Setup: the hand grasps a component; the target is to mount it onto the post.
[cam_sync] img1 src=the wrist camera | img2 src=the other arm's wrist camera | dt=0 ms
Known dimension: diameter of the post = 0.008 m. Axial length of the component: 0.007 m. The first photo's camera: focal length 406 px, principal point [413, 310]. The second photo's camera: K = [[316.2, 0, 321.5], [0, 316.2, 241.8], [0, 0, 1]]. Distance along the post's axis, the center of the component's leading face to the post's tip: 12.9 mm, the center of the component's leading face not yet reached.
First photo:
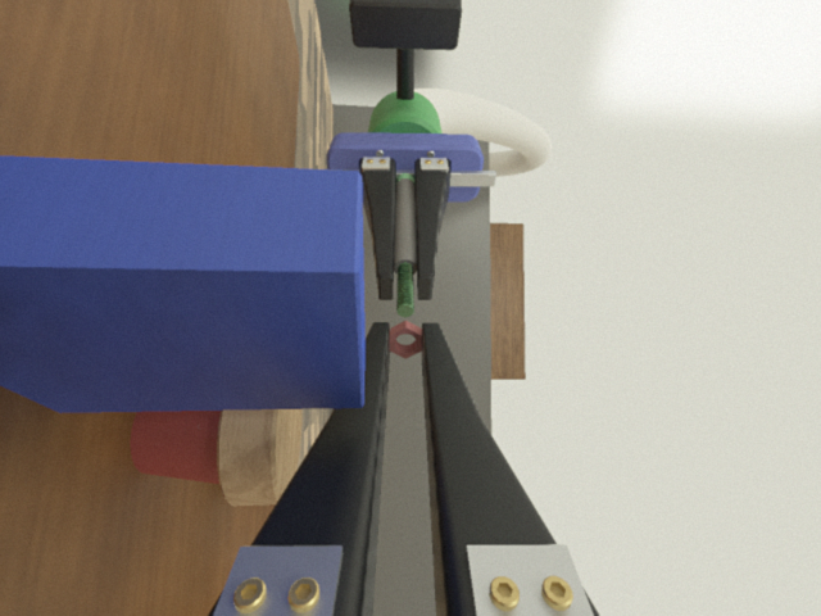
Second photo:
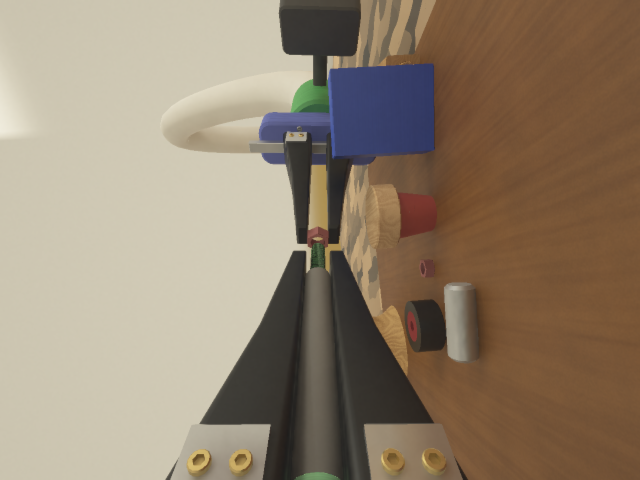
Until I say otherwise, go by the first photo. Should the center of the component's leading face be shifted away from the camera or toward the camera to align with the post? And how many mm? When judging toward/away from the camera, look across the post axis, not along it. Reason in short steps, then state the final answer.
The first photo: leading end at [405, 335], post at [405, 311]
The second photo: leading end at [317, 242], post at [318, 248]
Let g be the gap along the axis, d the offset away from the first photo's camera, and s the offset to the right in the first photo
s ≈ 0.1 mm
In the first photo it looks 10.2 mm out along the axis: 0.68 g + 0.74 d = 10.2
In the second photo it looks 3.8 mm out along the axis: 0.44 g - 0.9 d + 0.01 s = 3.8
Solving: g = 12.8 mm, d = 2.0 mm
So: toward, 2.0 mm
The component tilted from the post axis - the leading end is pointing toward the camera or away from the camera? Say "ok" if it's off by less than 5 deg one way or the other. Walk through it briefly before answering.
If it were straight, the component would be seen about 46° from end-on
It's seen about 28° from end-on
Its tail end leans 46 - 28 = 18° toward the camera, so its leading end points away from the camera
So: away
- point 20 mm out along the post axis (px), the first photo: [405, 344]
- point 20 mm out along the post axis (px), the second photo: [318, 234]
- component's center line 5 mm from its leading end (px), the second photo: [317, 237]
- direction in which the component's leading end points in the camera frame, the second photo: [0.00, 0.68, -0.73]
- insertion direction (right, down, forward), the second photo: [0.01, 0.42, -0.91]
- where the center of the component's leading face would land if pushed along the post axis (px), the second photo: [317, 252]
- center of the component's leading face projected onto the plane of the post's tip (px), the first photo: [405, 314]
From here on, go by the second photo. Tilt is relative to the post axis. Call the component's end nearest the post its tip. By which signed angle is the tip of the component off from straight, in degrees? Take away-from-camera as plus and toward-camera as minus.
+18°
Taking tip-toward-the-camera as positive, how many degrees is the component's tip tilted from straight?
-18 degrees
